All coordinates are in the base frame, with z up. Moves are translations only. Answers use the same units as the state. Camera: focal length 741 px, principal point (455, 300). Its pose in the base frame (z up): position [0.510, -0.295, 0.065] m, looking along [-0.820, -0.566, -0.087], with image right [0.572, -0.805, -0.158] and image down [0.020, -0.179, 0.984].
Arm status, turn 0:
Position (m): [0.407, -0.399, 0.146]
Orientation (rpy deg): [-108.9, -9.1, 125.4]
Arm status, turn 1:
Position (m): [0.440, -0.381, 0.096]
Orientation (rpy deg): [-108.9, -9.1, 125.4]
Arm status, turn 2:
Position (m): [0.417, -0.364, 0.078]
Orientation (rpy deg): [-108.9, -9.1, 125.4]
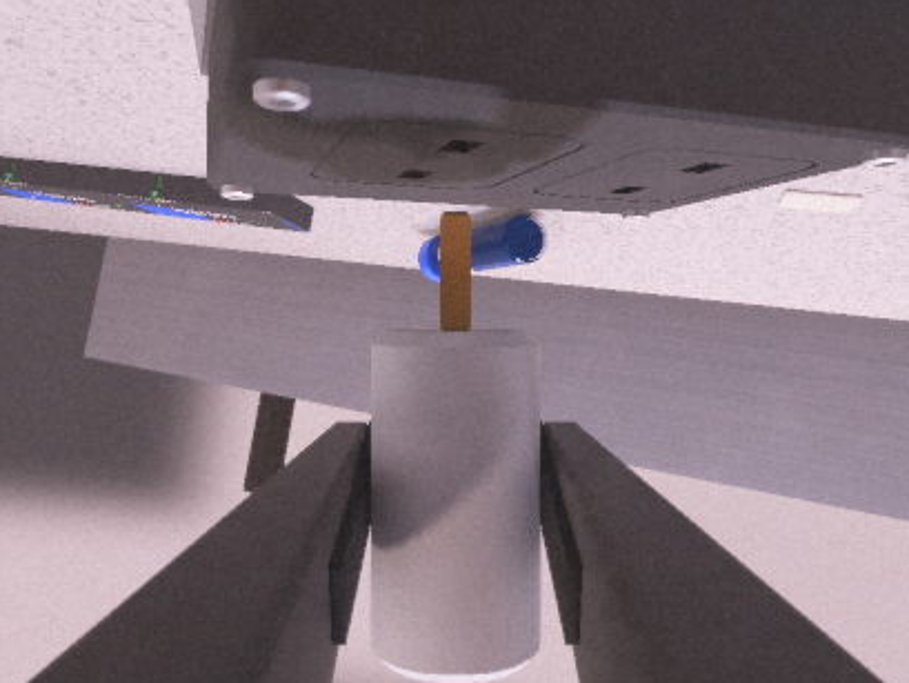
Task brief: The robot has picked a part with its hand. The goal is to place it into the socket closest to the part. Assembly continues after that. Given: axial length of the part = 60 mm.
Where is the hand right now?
[0.417, -0.364, 0.078]
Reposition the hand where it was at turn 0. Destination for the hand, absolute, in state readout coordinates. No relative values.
[0.407, -0.399, 0.146]
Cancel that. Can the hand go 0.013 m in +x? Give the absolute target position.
[0.430, -0.364, 0.078]
